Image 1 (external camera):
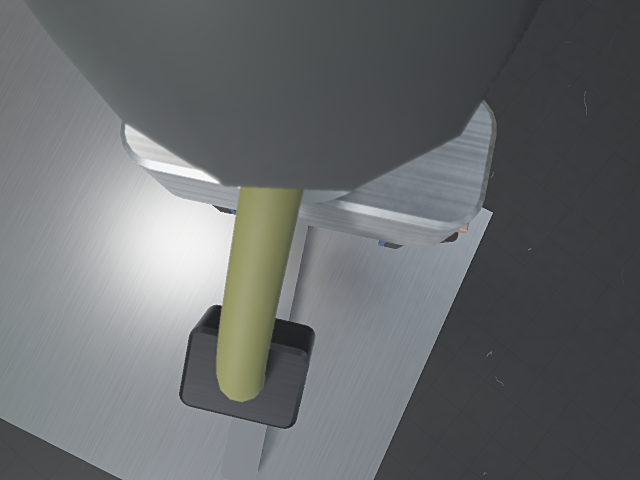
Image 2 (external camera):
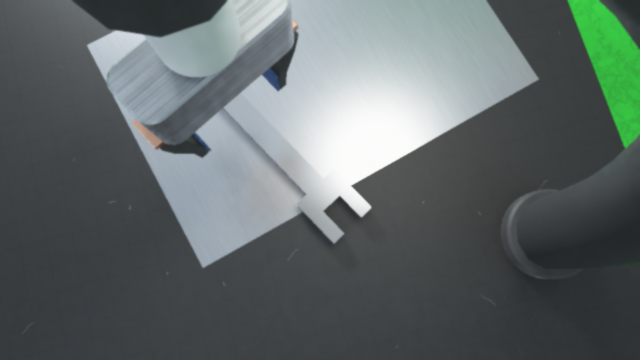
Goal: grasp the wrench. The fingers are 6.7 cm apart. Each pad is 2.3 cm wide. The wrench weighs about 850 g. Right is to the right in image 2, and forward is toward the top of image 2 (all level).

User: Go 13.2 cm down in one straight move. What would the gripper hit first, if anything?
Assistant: Nothing
